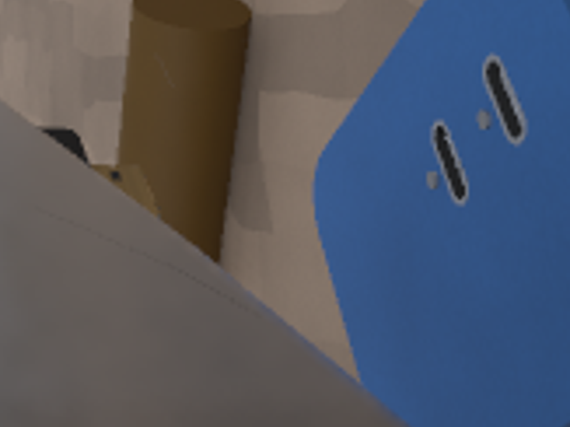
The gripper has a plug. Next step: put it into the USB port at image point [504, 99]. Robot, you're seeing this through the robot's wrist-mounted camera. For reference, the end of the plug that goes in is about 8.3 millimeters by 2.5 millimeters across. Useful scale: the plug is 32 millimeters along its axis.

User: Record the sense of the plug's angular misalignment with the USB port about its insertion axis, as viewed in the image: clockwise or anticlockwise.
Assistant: anticlockwise

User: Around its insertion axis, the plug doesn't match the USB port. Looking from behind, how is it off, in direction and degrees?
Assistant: Counter-clockwise by 20°

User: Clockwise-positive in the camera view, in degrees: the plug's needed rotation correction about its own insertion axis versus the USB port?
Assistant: 20°

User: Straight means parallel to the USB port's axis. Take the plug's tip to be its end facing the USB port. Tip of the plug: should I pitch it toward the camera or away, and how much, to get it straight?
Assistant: Toward, 7°

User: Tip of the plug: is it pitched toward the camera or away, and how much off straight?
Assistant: Away, 7°

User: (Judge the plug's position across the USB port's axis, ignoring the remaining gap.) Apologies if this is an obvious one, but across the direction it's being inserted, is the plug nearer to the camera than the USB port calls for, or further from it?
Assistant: further

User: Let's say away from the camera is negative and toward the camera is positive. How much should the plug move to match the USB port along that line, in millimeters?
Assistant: +3 mm

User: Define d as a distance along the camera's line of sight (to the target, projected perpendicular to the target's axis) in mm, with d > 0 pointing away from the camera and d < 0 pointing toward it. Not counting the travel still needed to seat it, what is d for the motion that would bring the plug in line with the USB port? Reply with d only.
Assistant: -3

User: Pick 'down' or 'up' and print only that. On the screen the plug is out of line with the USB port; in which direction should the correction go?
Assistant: up

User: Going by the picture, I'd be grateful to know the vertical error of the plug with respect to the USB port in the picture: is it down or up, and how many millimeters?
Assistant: Down, 10 mm
